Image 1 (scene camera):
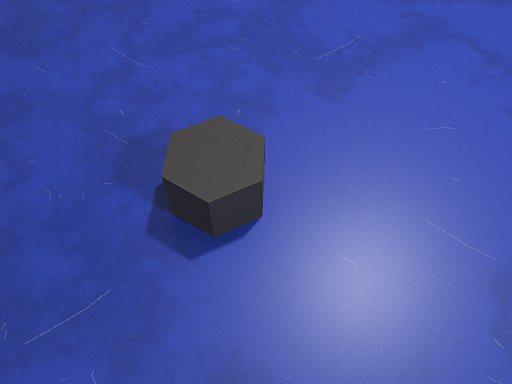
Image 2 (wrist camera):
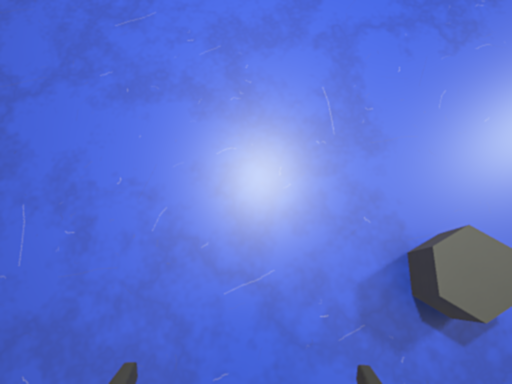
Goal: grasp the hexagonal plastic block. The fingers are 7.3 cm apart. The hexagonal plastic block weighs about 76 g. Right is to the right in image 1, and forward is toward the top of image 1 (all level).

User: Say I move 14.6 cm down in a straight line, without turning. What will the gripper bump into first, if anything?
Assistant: The table
